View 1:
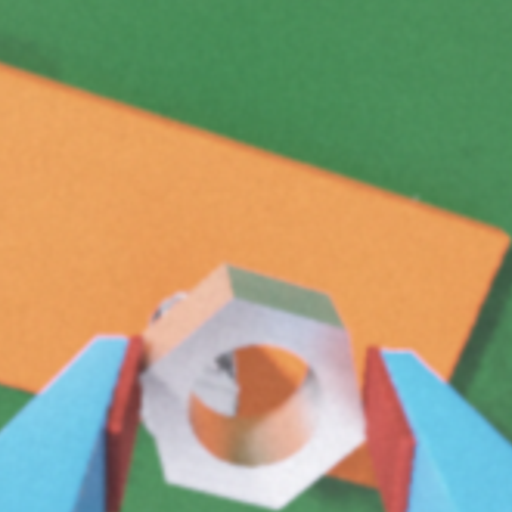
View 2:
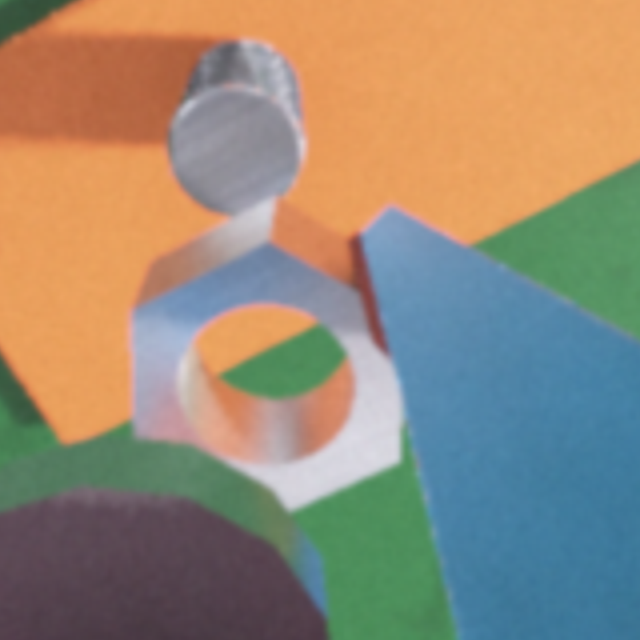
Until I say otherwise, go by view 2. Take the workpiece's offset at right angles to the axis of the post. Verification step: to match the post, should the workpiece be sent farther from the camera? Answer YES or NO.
NO
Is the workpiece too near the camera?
No
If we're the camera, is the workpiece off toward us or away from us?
away from us
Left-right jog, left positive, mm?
4.1 mm
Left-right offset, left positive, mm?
-4.1 mm
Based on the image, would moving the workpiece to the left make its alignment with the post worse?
No
